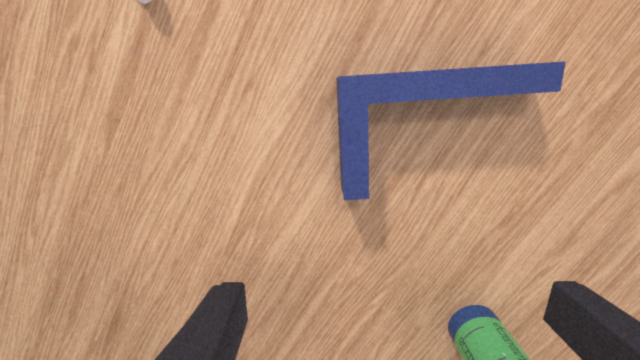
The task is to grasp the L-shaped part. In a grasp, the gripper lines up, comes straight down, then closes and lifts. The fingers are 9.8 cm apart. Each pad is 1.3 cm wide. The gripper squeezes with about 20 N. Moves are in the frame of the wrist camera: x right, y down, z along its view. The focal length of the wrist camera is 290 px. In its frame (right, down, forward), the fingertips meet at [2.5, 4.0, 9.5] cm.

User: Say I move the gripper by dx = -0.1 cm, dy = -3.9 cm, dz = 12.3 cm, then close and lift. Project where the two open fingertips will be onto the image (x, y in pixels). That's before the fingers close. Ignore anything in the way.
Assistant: [286, 180] and [417, 180]

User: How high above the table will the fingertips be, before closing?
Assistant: 1.5 cm

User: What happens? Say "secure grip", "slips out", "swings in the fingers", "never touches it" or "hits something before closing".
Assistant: secure grip
